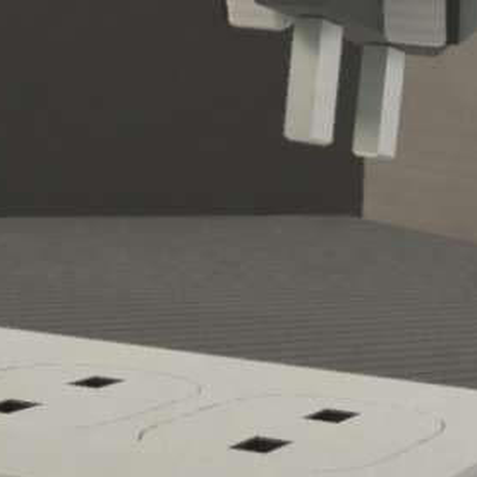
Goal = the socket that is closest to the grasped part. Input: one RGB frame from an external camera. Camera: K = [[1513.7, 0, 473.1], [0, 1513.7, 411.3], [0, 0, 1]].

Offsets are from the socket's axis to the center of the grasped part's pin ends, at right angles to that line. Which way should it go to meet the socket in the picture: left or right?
Left
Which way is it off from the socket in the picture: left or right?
Right
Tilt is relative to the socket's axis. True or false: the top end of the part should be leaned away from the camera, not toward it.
False
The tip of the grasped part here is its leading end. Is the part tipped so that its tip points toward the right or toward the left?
Its tip points toward the left.
